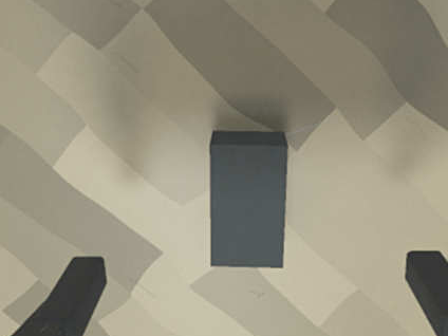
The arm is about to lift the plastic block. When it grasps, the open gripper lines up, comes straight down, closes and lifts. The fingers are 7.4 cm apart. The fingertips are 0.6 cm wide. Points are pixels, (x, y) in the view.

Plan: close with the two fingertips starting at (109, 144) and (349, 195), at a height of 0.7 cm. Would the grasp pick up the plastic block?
Yes
